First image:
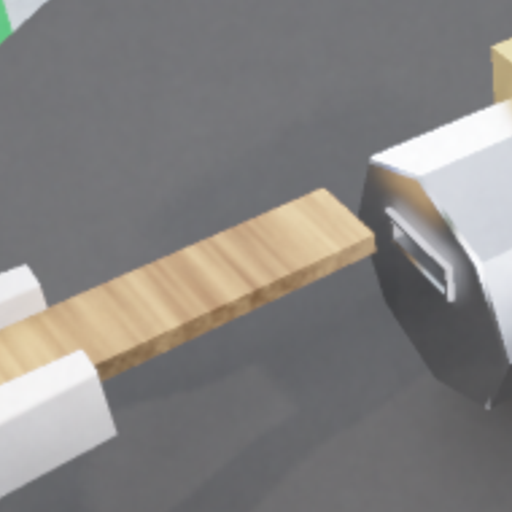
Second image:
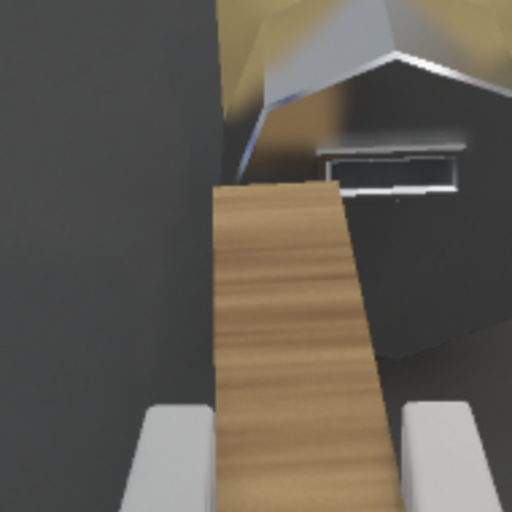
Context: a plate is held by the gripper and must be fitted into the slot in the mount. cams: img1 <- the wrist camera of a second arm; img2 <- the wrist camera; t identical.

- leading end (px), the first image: (349, 219)
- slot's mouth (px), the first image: (415, 255)
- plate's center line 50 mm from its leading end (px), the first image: (158, 306)
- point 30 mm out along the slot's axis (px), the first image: (302, 308)
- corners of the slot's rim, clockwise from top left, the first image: (389, 221), (441, 272), (442, 290), (391, 239)
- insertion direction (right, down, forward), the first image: [0.78, -0.39, 0.48]
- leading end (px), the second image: (275, 197)
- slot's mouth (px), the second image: (391, 176)
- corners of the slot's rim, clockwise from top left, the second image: (329, 164), (453, 159), (453, 187), (330, 192)
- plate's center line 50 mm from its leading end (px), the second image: (294, 368)
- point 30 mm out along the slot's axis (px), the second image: (408, 268)
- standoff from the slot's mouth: 5.6 mm
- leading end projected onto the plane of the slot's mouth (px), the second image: (275, 181)
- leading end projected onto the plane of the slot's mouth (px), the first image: (369, 210)
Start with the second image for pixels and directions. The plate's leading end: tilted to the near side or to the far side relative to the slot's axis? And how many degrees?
far side, 1 deg
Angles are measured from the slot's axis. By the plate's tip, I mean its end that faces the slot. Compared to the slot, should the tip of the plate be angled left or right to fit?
Right.
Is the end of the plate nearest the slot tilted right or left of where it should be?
left
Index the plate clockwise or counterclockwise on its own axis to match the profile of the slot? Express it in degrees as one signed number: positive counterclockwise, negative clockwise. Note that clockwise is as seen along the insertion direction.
1
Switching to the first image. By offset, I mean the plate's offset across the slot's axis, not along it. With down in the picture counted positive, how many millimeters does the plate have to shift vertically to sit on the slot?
14.4 mm
